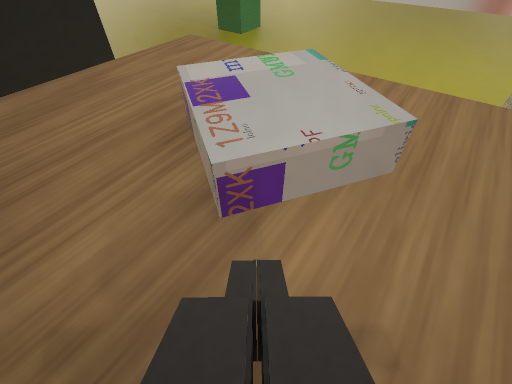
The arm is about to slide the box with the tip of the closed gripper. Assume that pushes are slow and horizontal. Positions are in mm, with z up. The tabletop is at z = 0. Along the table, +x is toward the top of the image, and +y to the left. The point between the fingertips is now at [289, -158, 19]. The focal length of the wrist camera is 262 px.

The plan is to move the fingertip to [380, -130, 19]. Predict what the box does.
It slides, and turns clockwise by about 25° (seen from above).

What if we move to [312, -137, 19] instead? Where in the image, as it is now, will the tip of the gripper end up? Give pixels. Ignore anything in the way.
[208, 233]

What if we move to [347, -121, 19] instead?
[185, 178]

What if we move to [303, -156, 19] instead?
[251, 252]

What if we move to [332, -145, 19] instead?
[229, 198]
